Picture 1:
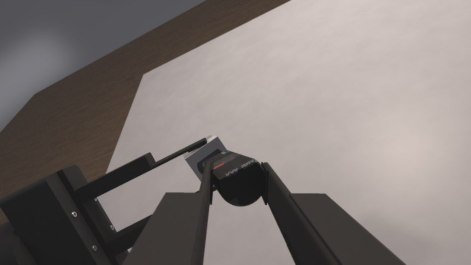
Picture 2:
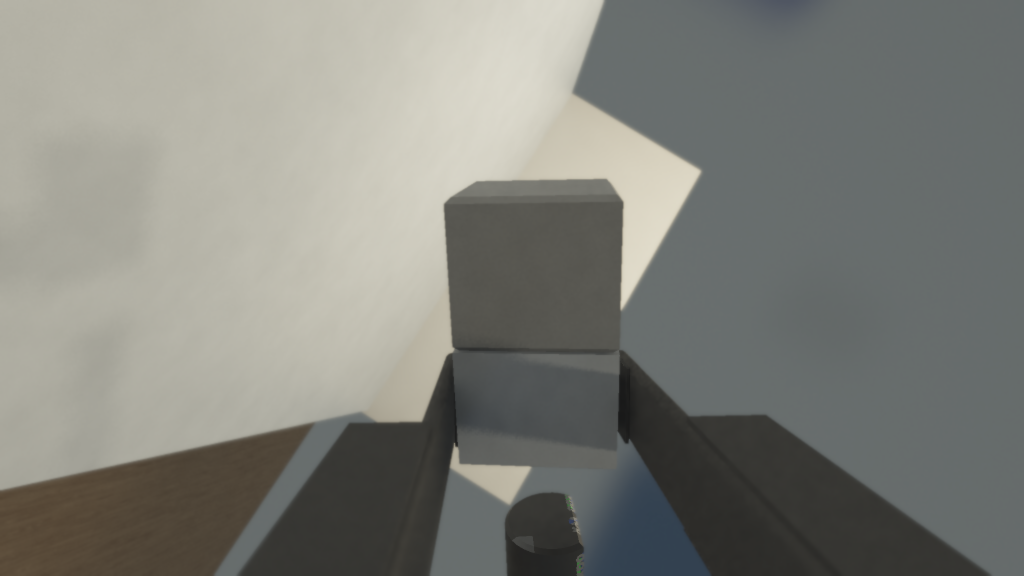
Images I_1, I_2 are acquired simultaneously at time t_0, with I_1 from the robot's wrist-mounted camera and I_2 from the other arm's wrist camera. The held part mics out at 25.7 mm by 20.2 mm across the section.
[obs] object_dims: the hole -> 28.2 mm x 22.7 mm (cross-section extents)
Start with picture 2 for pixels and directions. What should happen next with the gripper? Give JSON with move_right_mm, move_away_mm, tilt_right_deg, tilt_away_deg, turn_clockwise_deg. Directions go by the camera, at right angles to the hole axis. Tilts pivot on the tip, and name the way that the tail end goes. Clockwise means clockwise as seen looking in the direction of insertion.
{"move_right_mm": -2.4, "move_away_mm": -2.0, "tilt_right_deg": 0, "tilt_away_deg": 0, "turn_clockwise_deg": -9}
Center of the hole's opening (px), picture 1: [212, 163]
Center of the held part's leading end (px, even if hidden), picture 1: [218, 163]
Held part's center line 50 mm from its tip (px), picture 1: [231, 173]
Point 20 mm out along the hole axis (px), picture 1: [216, 166]
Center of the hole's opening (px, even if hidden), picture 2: [540, 427]
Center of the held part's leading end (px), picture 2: [550, 518]
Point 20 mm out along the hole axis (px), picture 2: [541, 494]
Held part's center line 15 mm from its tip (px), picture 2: [551, 563]
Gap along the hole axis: 29 mm
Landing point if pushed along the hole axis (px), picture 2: [549, 423]
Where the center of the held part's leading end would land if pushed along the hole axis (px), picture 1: [213, 160]

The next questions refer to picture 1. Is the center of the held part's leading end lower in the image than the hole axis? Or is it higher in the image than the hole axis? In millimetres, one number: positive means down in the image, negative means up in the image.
-3

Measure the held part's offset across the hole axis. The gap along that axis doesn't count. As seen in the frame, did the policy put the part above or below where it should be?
Above

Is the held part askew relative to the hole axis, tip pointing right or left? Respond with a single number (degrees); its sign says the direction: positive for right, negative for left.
0.5
